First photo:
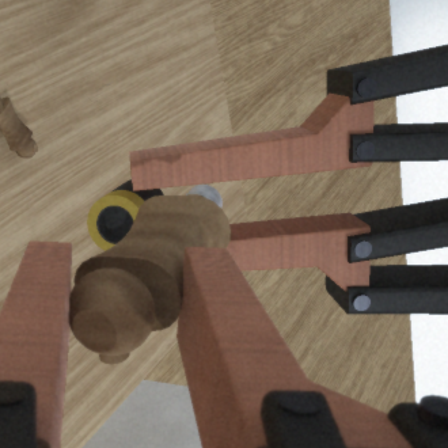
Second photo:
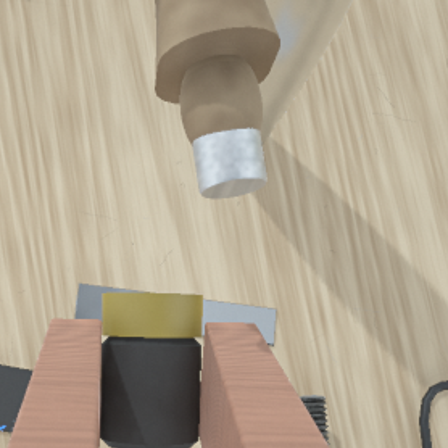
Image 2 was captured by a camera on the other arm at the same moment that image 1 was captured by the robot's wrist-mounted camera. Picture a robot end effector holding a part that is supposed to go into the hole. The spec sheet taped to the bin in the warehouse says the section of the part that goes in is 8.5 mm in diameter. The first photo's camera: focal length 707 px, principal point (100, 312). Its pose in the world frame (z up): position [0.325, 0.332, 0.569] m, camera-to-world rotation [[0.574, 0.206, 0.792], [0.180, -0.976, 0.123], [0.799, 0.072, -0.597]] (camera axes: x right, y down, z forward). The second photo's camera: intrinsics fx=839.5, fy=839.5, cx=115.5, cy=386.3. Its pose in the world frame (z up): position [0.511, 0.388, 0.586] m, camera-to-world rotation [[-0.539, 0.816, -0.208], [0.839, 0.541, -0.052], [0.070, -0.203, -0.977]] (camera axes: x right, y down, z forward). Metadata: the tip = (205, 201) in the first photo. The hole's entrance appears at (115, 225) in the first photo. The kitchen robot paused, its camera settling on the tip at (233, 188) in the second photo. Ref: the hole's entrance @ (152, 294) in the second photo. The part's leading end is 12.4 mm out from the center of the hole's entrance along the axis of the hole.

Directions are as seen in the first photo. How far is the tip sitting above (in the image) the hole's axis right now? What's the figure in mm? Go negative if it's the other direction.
11.2
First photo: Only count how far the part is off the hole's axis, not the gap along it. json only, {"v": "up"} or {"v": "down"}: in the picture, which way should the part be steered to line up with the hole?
{"v": "down"}
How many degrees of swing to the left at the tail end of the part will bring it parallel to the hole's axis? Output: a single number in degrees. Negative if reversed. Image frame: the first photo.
-7
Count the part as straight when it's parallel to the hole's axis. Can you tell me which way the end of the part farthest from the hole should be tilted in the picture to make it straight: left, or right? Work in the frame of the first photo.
Right
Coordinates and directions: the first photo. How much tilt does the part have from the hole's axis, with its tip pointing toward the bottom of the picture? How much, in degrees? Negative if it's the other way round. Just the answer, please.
-10
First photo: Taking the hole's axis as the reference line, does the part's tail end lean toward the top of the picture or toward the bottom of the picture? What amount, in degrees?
Down, 10°
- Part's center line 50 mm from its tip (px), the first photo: (113, 308)
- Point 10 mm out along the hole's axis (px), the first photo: (102, 235)
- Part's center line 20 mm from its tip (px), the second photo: (209, 33)
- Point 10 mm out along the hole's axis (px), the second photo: (154, 230)
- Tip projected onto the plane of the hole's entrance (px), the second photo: (230, 289)
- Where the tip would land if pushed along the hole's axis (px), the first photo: (215, 189)
